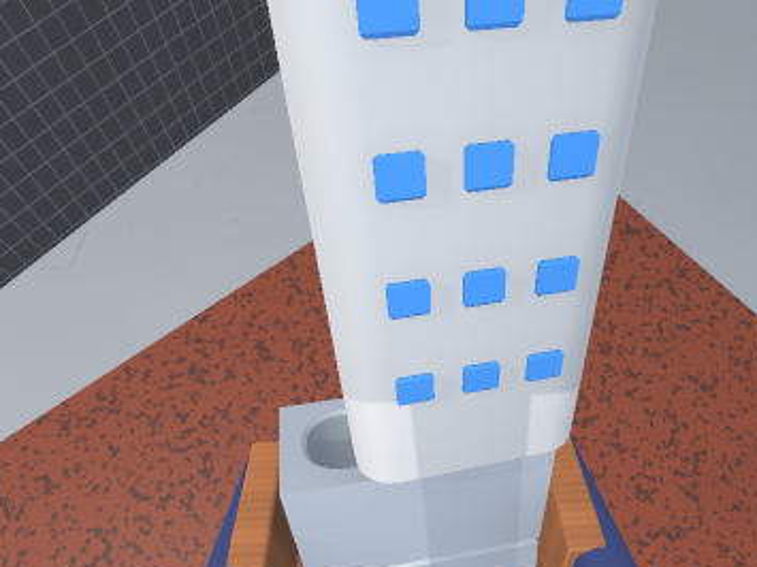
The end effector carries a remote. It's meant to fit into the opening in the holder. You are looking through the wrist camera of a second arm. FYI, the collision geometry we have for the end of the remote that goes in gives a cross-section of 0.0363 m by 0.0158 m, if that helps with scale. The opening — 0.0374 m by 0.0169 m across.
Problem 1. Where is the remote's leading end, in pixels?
[461, 440]
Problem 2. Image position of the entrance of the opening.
[407, 426]
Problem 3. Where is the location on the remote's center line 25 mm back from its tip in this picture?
[462, 294]
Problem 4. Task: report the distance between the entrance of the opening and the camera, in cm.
9.4 cm
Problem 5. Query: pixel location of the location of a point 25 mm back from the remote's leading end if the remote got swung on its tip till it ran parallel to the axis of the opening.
[462, 291]
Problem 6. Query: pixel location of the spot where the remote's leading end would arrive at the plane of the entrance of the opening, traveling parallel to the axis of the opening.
[461, 451]
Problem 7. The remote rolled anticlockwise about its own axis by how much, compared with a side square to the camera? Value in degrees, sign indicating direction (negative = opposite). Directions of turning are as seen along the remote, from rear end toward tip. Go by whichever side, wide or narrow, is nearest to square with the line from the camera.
+17
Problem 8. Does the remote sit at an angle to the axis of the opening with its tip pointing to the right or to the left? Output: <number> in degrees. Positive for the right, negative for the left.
0
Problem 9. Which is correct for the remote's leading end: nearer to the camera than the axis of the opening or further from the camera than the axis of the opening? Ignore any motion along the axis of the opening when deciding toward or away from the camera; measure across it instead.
Nearer
